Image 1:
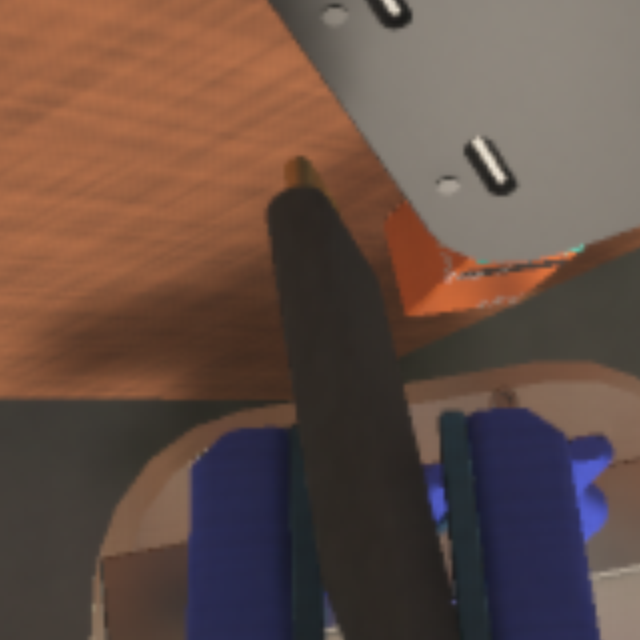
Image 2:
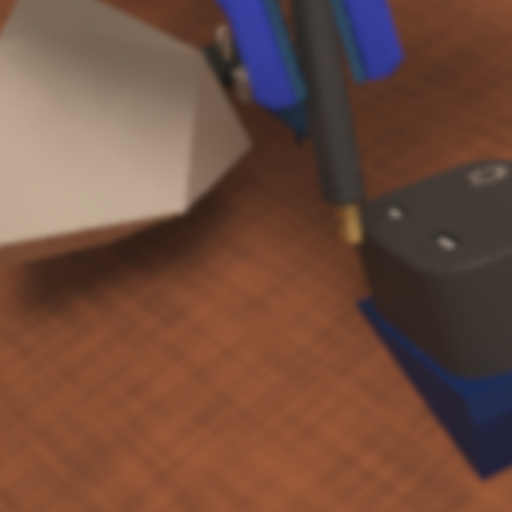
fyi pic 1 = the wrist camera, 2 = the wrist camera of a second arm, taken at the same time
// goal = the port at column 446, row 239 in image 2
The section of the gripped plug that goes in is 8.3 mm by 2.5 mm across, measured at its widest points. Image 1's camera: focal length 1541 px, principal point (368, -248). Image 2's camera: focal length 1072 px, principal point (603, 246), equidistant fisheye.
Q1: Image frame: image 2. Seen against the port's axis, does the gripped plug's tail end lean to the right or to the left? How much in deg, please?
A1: 6° right

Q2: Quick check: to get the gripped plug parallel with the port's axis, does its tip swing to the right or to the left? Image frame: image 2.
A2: right

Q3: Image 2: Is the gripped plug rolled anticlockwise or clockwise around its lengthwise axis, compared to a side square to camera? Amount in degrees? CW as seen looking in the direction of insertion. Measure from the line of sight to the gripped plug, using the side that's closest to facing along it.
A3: Hard to tell from this view: somewhere between 5° clockwise and 33° anticlockwise. A closer look or another angle would help.

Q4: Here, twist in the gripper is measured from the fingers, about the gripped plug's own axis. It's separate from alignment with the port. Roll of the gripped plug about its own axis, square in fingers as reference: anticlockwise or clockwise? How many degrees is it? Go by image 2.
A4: 21° anticlockwise

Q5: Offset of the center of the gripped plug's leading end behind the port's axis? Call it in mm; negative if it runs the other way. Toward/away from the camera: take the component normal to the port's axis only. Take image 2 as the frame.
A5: 4.9

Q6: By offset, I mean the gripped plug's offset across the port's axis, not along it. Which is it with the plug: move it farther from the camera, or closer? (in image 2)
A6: Move it closer to the camera, 4.9 mm.

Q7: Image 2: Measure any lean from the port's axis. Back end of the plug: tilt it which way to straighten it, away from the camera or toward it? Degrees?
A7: Toward the camera, 9°

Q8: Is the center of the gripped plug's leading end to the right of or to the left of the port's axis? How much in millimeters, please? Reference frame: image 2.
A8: 15.7 mm left
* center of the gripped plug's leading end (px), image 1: (311, 188)
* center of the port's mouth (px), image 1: (490, 167)
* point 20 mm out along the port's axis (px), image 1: (529, 368)
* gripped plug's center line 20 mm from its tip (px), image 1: (346, 368)
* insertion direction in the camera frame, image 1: [-0.09, -0.57, 0.81]
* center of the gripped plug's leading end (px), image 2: (351, 240)
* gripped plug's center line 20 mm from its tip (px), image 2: (330, 127)
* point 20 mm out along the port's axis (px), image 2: (416, 130)
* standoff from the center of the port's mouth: 3.1 mm
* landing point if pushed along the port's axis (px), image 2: (356, 255)
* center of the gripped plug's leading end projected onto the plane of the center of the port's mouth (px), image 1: (309, 160)
